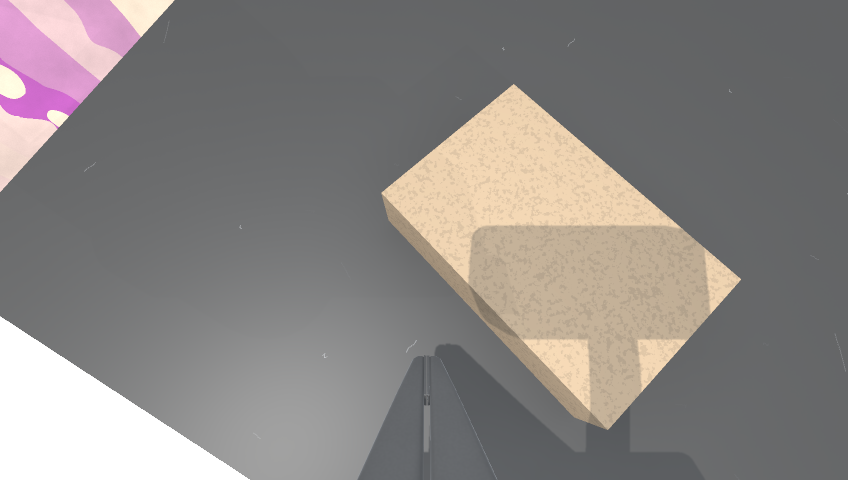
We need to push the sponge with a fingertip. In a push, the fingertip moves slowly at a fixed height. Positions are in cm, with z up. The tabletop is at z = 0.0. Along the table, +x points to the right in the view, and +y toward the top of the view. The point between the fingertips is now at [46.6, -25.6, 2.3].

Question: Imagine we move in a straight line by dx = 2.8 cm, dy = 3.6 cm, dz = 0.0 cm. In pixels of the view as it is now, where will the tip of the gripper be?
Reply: [505, 256]

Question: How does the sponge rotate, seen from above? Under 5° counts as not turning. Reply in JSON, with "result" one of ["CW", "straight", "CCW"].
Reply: {"result": "CW"}
